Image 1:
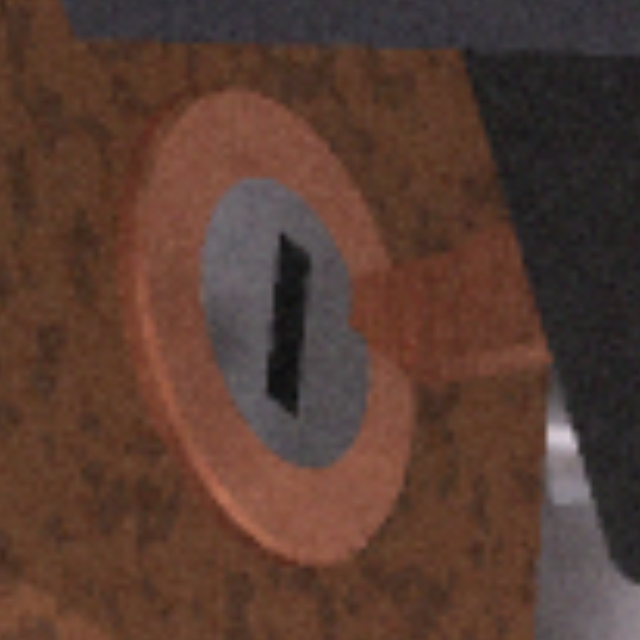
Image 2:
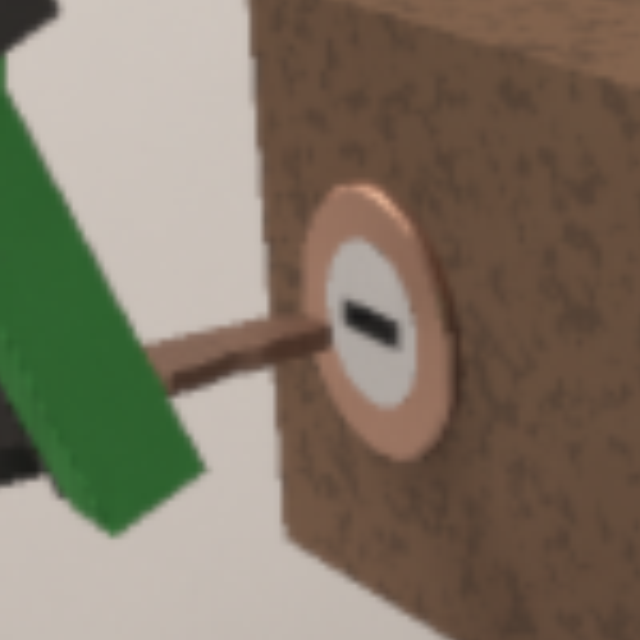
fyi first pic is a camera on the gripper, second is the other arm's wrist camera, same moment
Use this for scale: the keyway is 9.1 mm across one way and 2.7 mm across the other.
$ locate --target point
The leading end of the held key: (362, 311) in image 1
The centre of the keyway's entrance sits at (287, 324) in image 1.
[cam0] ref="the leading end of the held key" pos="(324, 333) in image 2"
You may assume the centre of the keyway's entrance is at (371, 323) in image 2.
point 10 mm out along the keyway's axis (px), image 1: (463, 289)
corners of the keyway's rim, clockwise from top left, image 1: (278, 230), (309, 256), (296, 418), (264, 394)
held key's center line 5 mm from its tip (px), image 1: (451, 293)
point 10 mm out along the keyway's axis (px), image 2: (266, 348)
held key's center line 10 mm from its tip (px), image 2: (218, 357)
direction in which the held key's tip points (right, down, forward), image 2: [0.94, -0.20, 0.28]
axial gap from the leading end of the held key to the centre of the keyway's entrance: 4 mm
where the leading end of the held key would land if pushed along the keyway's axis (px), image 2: (370, 322)
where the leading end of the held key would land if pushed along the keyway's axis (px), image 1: (286, 326)
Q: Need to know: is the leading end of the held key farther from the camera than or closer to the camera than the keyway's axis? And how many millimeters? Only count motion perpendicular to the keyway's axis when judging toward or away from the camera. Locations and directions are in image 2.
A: 0 mm
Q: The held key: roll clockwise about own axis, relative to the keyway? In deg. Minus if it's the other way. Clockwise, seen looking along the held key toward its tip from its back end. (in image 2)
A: 0
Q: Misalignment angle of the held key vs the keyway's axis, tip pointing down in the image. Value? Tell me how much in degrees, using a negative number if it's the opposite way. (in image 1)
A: 0
